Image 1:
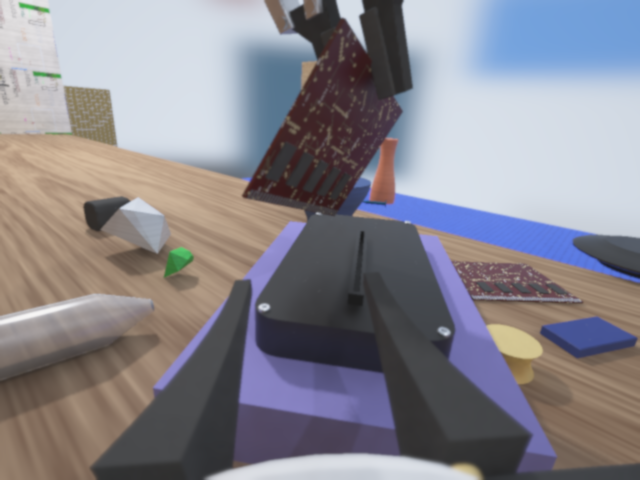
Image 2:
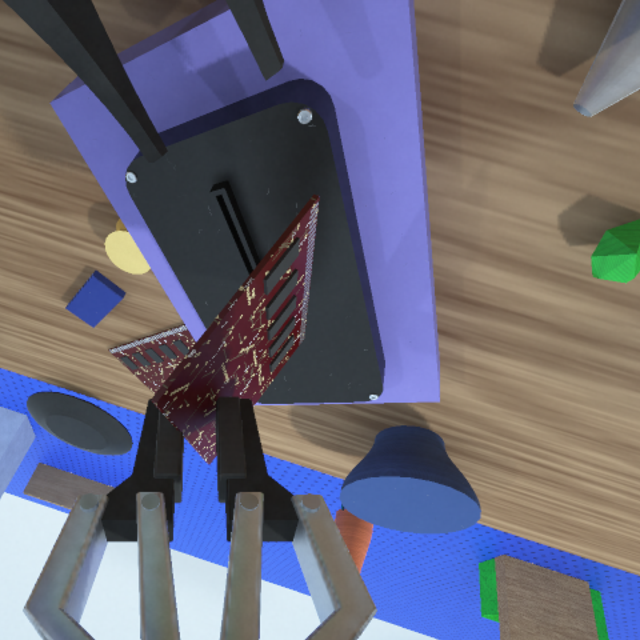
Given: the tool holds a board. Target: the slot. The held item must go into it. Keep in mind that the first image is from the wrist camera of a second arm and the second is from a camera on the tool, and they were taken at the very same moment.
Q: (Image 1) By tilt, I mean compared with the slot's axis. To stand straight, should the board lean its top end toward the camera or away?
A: toward
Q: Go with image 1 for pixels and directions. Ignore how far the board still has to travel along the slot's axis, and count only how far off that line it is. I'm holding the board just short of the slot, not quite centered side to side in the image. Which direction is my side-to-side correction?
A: Rightward.
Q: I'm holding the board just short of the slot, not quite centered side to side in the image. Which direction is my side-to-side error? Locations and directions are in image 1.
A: Leftward.
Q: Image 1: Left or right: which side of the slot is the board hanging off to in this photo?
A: left
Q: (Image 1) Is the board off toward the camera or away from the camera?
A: toward the camera
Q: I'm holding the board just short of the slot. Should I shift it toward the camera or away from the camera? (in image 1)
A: I should shift it away from the camera.
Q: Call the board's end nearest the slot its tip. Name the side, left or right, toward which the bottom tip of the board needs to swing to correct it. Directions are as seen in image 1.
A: right
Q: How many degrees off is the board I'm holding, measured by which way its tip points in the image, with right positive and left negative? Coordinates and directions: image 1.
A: -28.5°
